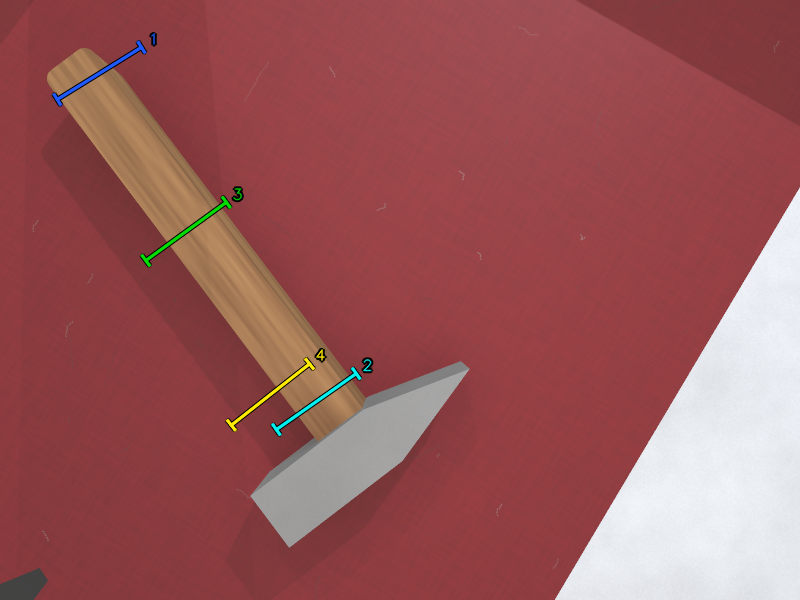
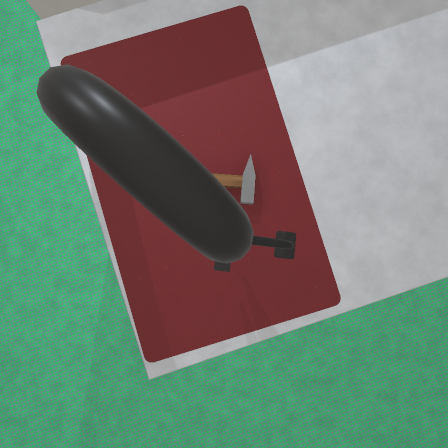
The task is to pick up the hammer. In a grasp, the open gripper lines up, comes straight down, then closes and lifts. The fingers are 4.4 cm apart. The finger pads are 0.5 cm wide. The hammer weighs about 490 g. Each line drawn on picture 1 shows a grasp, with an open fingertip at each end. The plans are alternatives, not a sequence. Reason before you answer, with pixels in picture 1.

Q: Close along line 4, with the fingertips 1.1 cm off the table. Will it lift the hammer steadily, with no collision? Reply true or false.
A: Open fingertips: [231, 425] and [309, 363]
Way in: a finger hits the hammer at [316, 365].
Answer: false

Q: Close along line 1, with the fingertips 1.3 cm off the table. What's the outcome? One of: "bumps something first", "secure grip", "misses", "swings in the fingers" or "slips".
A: Open fingertips: [57, 99] and [141, 47]
Way in: clear.
The fingers overlap it by 0.6 cm from their tips.
Width at the pads: 2.3 cm
Once gripped, the pads press on it head-on.
Weight: about 490 g
Center of mass: [337, 426], 19.0 cm horizontally from the middle of where it's gripped
That's more twist than the pads can resist.
Answer: swings in the fingers

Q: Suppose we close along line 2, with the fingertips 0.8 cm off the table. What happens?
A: Open fingertips: [276, 429] and [356, 373]
Way in: clear.
The fingers overlap it by 1.2 cm from their tips.
Width at the pads: 2.3 cm
Once gripped, the pads press on it head-on.
Weight: about 490 g
Center of mass: [337, 426], 1.4 cm horizontally from the middle of where it's gripped
The pads can hold that.
Answer: It's held firmly, and lifts cleanly.
